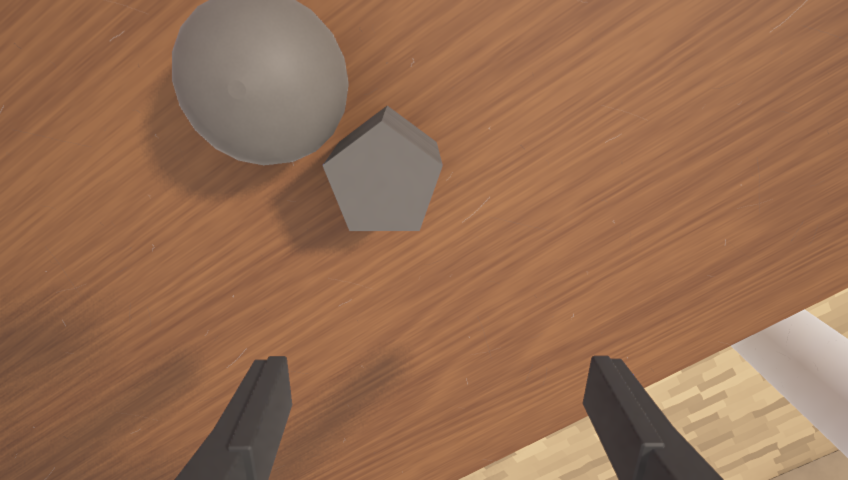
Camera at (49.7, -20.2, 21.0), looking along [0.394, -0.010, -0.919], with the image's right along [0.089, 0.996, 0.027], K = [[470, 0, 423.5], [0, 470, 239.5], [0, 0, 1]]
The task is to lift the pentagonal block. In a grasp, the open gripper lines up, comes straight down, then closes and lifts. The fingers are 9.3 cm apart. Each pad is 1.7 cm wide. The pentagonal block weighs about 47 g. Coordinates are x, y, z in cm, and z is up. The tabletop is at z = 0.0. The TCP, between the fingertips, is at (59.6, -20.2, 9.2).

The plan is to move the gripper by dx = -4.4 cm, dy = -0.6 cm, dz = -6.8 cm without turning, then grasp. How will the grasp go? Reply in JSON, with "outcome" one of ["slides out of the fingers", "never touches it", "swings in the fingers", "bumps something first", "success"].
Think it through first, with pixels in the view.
Open fingertips: (292, 184) and (519, 187)
Their height above the table: 2.4 cm
Way in: clear.
The fingers overlap it by 1.8 cm from their tips.
Width at the pads: 4.0 cm
Once gripped, the pads press on it about 20° from head-on.
Weight: about 47 g
Center of mass: (386, 169), 0.6 cm horizontally from the middle of where it's gripped
The pads can hold that.
Answer: {"outcome": "success"}

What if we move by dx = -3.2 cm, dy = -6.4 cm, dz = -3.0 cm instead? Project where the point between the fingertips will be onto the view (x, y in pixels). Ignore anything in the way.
(243, 265)

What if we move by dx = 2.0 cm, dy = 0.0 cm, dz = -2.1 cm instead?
(440, 386)

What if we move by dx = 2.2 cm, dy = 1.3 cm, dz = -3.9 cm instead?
(470, 356)

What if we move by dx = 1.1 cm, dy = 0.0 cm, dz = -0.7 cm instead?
(441, 393)

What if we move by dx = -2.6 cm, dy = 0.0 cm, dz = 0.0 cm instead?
(432, 309)

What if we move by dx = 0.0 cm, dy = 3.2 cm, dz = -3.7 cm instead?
(518, 309)

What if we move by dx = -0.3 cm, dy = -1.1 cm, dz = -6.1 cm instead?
(405, 283)

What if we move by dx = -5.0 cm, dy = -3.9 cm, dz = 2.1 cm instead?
(259, 284)
